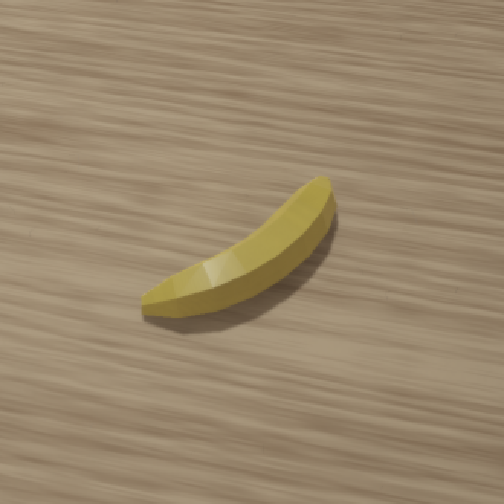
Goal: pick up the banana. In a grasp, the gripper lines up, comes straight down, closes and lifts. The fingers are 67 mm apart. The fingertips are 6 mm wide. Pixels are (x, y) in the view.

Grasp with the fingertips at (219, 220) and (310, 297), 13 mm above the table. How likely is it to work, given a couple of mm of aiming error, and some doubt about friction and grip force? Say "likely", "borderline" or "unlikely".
borderline
